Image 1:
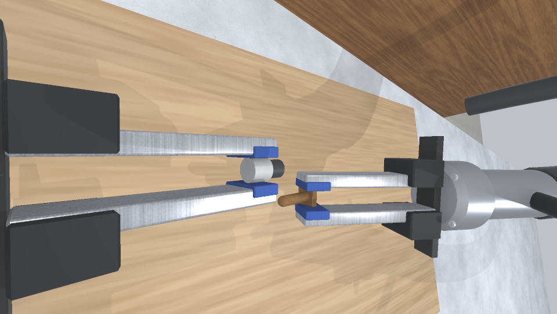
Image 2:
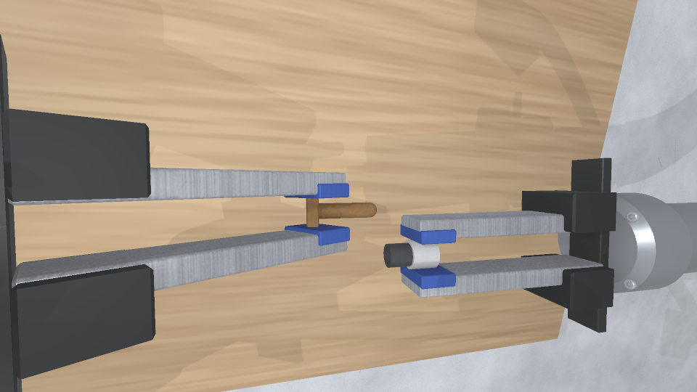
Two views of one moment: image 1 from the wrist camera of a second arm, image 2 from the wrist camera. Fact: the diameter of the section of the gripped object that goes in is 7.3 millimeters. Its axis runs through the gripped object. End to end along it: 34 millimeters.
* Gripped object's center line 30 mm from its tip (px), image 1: (306, 196)
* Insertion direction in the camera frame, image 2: [0.98, -0.02, 0.21]
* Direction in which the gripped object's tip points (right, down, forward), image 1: [-0.67, 0.01, -0.74]
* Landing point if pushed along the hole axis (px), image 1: (274, 202)
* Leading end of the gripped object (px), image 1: (279, 202)
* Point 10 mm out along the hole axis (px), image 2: (367, 256)
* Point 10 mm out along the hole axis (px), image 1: (289, 167)
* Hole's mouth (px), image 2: (387, 255)
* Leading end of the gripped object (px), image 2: (376, 209)
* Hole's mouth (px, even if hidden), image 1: (278, 168)
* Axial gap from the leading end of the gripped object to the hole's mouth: 4.3 mm
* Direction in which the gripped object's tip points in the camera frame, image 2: [0.99, -0.02, 0.14]
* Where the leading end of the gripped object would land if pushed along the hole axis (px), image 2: (385, 209)
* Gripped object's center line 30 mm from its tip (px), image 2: (314, 211)

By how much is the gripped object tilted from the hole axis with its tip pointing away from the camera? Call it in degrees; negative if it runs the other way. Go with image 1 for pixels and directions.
-4

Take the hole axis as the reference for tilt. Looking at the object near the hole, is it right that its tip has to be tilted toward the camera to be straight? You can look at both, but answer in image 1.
No
